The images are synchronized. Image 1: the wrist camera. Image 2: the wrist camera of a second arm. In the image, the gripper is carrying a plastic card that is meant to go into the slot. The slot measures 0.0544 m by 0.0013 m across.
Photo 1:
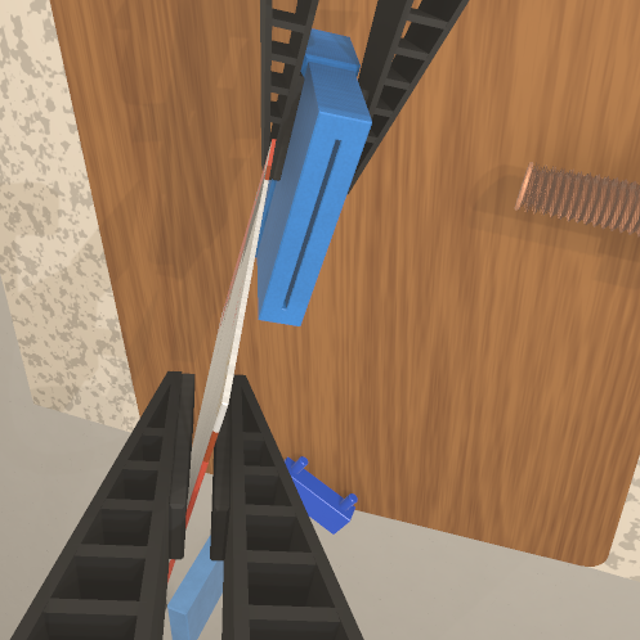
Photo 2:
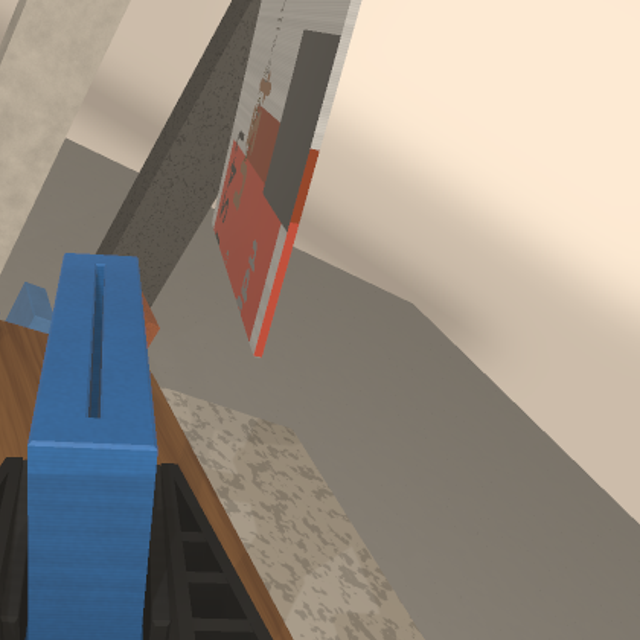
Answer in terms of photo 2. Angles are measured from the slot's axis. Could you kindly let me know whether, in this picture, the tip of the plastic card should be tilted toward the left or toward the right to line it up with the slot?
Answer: The tip should be tilted toward the right.

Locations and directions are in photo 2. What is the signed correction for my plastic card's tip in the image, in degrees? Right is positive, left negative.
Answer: 6°

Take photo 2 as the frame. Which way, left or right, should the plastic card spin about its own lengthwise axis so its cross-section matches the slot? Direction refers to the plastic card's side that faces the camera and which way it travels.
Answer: right

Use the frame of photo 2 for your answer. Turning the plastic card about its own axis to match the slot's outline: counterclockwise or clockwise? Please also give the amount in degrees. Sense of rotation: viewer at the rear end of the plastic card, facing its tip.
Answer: counterclockwise, 2 deg

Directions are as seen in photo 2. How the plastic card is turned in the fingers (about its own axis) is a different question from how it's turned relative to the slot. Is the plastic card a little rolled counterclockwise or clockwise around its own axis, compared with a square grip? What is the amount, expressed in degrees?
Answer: clockwise, 9 deg

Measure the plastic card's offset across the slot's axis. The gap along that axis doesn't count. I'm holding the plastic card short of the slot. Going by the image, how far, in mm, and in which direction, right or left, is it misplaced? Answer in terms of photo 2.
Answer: 17.7 mm, right

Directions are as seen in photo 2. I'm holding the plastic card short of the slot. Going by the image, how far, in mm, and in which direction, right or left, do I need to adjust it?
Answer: 17.7 mm, left
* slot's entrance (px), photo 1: (308, 233)
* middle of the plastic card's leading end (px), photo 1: (246, 235)
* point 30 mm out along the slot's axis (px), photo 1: (317, 301)
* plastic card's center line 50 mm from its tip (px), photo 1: (219, 364)
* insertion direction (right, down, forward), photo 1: [0.01, -0.67, 0.74]
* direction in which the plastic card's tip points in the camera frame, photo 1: [0.11, -0.65, 0.75]
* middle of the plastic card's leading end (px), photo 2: (230, 275)
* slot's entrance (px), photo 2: (98, 323)
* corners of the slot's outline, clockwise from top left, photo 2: (96, 265), (104, 266), (100, 412), (88, 412)
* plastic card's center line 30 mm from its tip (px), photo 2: (290, 32)
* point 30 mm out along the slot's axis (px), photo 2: (108, 94)
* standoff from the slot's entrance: 8.3 mm
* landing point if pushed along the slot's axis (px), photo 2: (223, 332)
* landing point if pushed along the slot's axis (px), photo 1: (246, 219)
